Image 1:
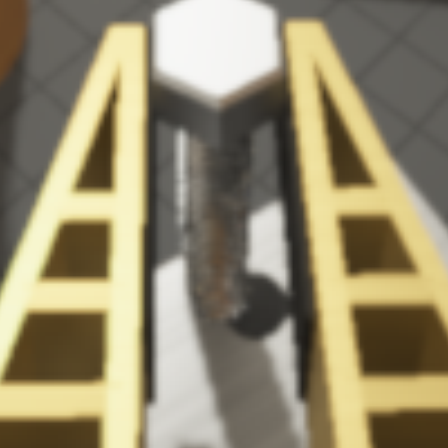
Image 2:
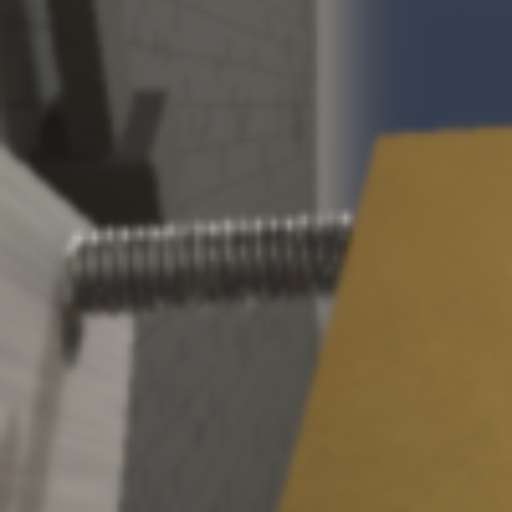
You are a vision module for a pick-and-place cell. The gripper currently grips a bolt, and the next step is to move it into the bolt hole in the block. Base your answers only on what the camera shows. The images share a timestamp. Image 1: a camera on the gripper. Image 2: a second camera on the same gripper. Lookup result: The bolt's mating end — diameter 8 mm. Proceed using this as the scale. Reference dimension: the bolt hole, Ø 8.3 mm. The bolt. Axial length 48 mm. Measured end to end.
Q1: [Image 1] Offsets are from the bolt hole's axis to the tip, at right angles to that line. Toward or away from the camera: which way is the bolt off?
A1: Away from the camera
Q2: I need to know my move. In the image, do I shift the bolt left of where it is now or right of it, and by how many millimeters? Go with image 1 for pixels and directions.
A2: Right of it, 4.8 mm
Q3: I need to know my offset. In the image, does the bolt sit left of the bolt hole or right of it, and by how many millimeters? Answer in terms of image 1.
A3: Left of it, 4.8 mm
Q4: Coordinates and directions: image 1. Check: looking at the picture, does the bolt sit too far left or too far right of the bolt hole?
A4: Too far left
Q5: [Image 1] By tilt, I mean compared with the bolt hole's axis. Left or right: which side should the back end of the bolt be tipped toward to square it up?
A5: Right
